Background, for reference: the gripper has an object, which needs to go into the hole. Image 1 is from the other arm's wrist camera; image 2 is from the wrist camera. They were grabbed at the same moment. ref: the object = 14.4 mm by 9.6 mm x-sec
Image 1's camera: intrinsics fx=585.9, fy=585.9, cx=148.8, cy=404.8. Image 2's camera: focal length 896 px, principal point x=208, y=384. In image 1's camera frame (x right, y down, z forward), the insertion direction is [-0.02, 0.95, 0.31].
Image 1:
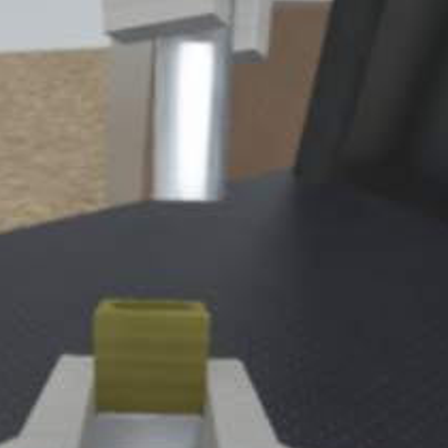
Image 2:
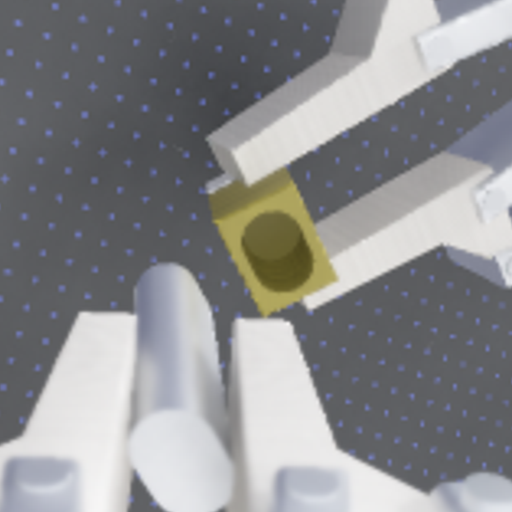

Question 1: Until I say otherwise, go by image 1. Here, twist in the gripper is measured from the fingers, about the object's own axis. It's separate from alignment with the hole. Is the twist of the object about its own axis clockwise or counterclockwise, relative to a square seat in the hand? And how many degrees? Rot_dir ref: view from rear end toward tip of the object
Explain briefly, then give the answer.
Across its tip, its midline runs from x=153, y=199 to x=223, y=201
Square in the fingers, that would run from x=157, y=199 to x=220, y=200
So it's rolled about 30° counterclockwise
Answer: Counterclockwise, 30 deg
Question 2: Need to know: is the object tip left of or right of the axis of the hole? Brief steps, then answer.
Tip at x=188, y=200, hole at x=152, y=306
Gap along the axis ≈ 18.9 mm
Pushed straight in, it lands at x=184, y=294
Its miss has a component of 31.6 px right
Scale that way ≈ 5.06 px/mm
Offset = 31.6 / 5.06 = 6.2 mm
Answer: Right
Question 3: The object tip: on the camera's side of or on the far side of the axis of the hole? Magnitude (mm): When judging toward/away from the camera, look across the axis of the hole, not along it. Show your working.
Image 1: tip at x=188, y=200, hole at x=152, y=306
Image 2: tip at x=174, y=305, hole at x=278, y=252
Let g be the gap along the axis, d the offset away from image 1's camera, and s the offset to the right in image 1
s ≈ 6.3 mm
In image 1 it looks 21.2 mm out along the axis: 0.99 g + 0.14 d = 21.2
In image 2 it looks -17.9 mm across the axis (right is positive): -1.0 d - 0.06 s = -17.9
Solving: g = 18.9 mm, d = 17.5 mm
Answer: Far side, 17.5 mm
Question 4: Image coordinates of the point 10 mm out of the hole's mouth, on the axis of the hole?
x=153, y=249
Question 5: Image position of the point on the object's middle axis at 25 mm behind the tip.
x=194, y=59
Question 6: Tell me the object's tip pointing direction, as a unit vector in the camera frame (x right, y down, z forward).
[-0.02, 0.95, 0.31]
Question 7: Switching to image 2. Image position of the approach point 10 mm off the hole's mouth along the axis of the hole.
x=285, y=272
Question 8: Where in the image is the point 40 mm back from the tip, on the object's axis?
x=181, y=437
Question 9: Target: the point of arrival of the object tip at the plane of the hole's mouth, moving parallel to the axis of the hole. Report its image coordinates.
x=171, y=264
